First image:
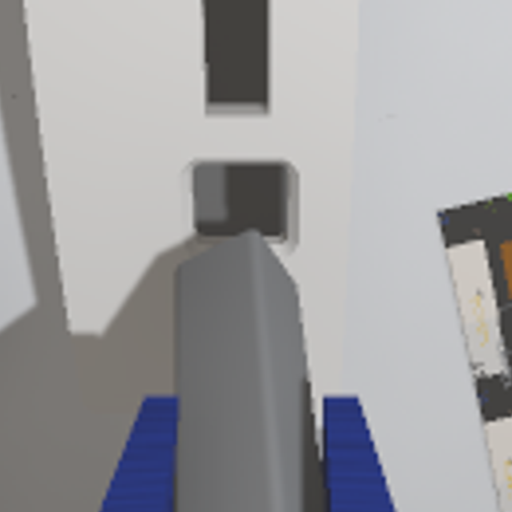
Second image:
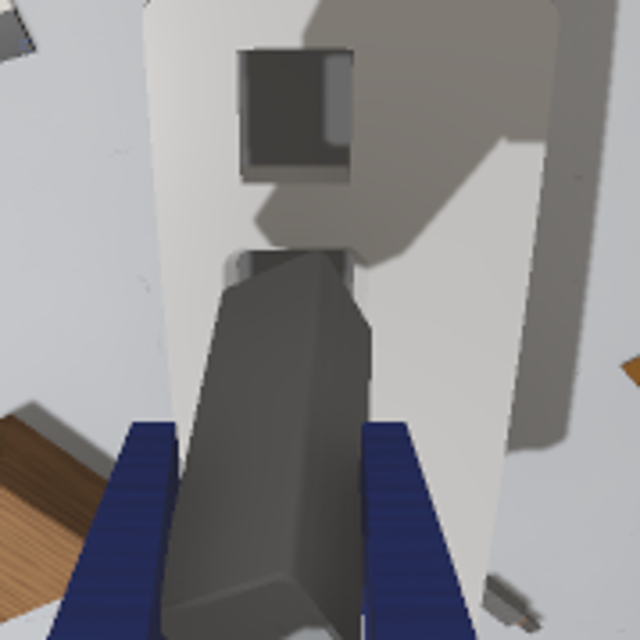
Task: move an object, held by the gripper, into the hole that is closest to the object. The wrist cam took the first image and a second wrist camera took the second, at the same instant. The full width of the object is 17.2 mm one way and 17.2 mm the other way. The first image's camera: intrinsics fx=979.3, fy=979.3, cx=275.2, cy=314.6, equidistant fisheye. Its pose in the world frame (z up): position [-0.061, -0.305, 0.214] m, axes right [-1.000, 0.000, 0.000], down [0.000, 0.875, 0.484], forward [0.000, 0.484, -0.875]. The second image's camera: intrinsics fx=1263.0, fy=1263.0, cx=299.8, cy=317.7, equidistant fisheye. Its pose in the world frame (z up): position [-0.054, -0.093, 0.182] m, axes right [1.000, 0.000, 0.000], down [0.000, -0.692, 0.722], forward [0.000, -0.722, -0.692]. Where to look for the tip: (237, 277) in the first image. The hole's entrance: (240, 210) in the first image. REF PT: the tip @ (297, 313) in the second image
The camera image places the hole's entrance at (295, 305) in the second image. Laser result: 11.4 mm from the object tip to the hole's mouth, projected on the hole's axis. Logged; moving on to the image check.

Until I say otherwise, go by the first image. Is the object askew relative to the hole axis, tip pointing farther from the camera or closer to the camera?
Closer
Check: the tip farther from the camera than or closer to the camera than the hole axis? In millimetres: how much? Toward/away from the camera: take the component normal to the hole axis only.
Farther, 7.2 mm
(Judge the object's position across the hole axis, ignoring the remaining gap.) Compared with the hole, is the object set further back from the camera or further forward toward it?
Further back
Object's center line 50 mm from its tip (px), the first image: (250, 493)
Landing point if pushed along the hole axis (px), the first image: (239, 242)
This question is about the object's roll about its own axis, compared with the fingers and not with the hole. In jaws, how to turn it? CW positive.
+28°
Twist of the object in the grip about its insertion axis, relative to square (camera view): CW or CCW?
CCW
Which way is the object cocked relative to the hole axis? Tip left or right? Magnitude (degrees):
Left, 4°
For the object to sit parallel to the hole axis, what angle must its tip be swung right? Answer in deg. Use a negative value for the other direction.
4
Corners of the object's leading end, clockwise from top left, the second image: (222, 291), (320, 249), (371, 334), (276, 372)
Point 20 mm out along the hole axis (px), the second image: (295, 389)
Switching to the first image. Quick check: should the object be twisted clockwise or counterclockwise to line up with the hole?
clockwise
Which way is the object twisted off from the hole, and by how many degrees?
Counterclockwise, 29°
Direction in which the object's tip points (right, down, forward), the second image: [0.07, -0.56, 0.83]
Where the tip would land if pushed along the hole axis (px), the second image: (297, 267)
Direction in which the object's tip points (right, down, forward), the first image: [-0.07, -0.66, 0.75]
